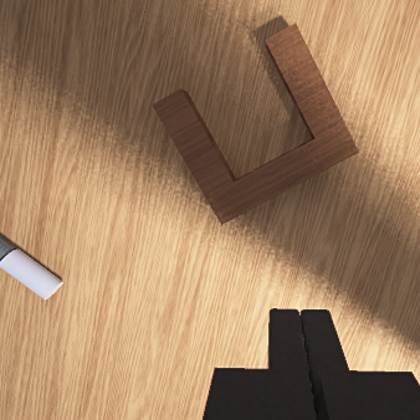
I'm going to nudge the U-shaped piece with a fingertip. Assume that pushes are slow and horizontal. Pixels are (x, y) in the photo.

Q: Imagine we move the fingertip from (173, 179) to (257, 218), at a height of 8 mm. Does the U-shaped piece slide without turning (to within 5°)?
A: No.
